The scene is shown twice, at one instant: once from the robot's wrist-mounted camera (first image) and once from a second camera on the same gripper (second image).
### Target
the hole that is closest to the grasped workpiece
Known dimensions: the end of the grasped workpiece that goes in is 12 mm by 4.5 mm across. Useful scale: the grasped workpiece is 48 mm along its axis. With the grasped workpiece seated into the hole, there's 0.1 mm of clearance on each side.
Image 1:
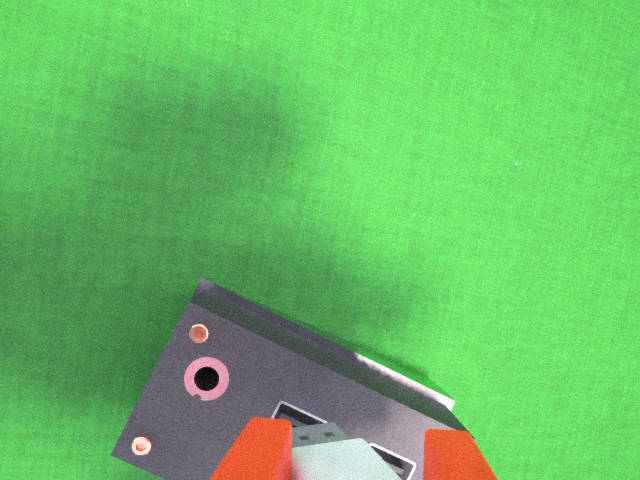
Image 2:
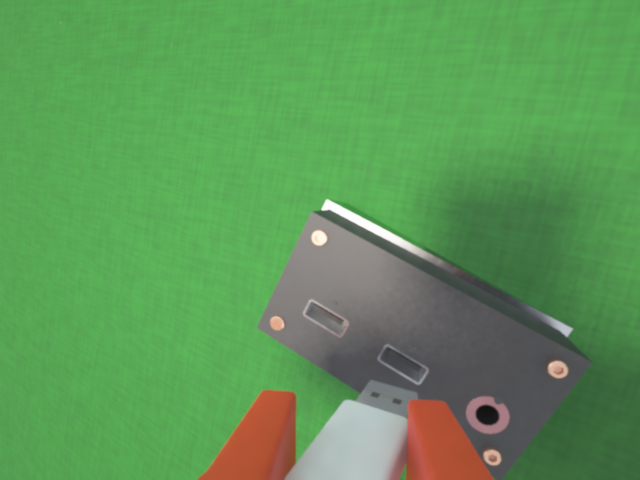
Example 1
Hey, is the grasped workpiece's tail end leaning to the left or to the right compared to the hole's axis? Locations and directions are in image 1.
right
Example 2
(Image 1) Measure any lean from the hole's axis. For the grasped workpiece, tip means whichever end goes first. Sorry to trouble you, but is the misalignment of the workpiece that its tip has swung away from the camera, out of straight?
Yes
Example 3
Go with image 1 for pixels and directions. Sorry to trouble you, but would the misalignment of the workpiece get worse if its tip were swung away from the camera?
Yes
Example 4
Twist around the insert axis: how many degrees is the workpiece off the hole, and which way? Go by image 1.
26.3°, counterclockwise
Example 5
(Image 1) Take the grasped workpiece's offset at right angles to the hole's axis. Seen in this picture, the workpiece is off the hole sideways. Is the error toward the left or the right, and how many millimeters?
Toward the right, 1.8 mm
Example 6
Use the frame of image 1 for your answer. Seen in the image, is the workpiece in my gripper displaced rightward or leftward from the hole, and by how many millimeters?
Rightward, 1.8 mm
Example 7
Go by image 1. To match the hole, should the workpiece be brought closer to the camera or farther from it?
Farther
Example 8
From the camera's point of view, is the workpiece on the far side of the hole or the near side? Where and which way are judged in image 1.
The near side
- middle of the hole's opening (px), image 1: x=299, y=422
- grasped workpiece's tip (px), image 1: x=308, y=435
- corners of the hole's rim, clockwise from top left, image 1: x=281, y=402, x=326, y=423, x=317, y=441, x=272, y=420
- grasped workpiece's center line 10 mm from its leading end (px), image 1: x=323, y=457
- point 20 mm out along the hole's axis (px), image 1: x=302, y=470
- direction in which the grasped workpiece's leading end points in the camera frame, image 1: [-0.31, 0.02, 0.95]
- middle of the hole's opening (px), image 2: x=402, y=364
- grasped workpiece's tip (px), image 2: x=393, y=393
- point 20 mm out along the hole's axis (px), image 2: x=398, y=405
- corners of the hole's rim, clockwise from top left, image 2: x=386, y=345, x=427, y=369, x=418, y=383, x=378, y=359
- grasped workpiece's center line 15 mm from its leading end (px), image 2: x=371, y=431
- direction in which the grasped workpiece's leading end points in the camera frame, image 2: [0.49, -0.17, 0.86]
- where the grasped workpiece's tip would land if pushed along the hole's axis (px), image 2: x=396, y=371
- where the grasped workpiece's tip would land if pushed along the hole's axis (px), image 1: x=306, y=412
